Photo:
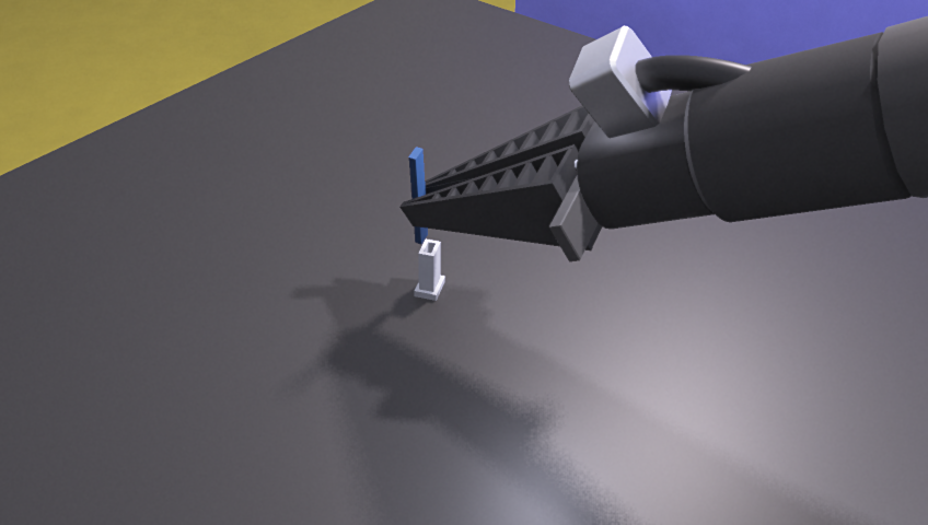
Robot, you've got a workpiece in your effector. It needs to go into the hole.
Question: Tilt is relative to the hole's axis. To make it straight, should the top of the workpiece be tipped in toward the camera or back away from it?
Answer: It should be tipped 9 degrees back away from the camera.
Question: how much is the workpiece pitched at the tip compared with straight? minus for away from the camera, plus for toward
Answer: -9°
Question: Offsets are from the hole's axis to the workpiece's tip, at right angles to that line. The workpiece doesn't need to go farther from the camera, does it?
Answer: Yes, it does.
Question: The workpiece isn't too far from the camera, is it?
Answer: No, it isn't.
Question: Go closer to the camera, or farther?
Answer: Farther.
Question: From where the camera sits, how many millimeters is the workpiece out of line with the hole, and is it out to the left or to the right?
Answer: 4.2 mm, to the left
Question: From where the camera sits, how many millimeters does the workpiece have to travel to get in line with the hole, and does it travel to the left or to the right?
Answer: 4.2 mm, to the right
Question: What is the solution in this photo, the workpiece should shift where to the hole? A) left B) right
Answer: B
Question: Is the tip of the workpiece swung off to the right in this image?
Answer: Yes.
